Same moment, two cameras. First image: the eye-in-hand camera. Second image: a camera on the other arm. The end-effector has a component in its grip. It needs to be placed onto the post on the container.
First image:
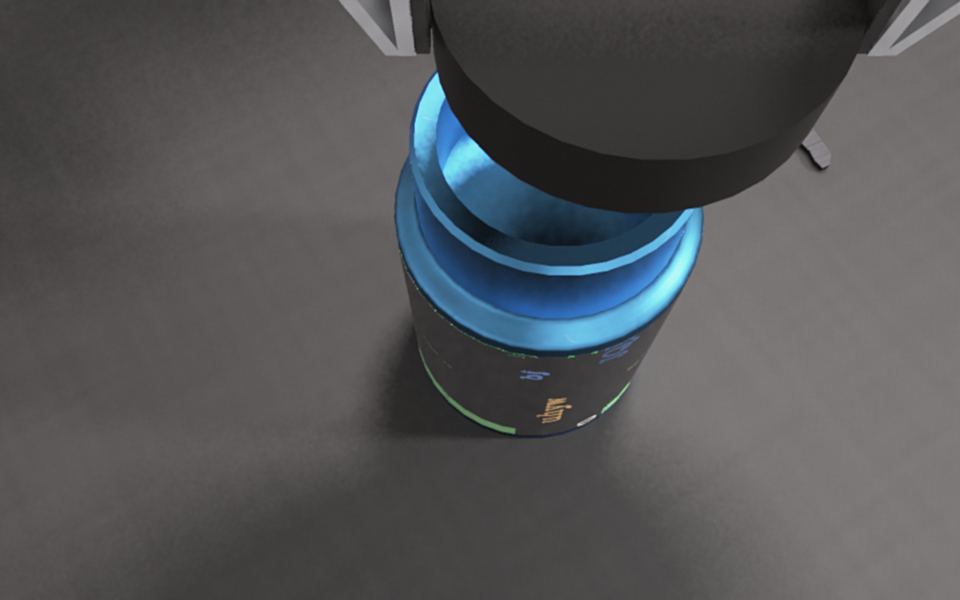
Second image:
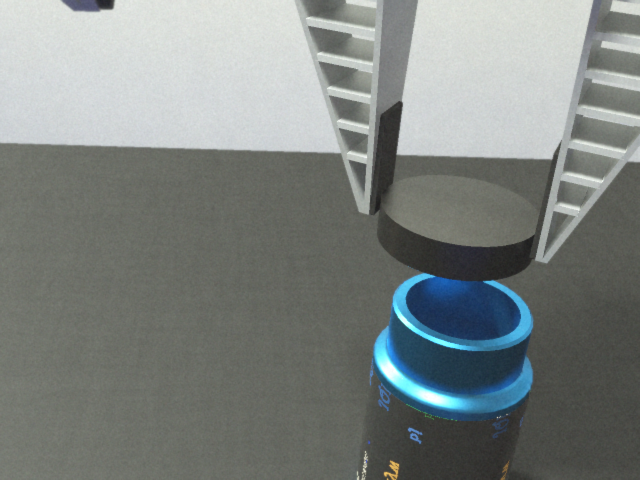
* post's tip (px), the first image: [559, 134]
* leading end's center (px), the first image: [629, 42]
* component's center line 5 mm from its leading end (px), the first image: [635, 16]
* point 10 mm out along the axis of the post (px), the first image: [565, 97]
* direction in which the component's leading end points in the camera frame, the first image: [0.00, 0.38, 0.92]
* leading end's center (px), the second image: [454, 240]
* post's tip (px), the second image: [462, 306]
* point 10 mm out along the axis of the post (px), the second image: [467, 282]
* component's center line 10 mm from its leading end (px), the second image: [458, 214]
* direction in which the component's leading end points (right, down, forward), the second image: [-0.08, 0.88, 0.47]
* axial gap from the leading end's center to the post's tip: 24 mm
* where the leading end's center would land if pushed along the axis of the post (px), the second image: [443, 298]
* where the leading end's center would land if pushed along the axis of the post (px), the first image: [605, 139]

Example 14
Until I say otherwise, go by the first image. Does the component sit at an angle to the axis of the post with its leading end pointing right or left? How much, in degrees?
0.0 degrees

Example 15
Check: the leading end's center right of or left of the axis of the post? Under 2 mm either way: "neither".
right

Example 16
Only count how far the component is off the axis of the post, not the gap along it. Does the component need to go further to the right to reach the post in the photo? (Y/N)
N

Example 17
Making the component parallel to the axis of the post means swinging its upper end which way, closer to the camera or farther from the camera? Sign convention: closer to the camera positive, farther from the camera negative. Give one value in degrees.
0.0
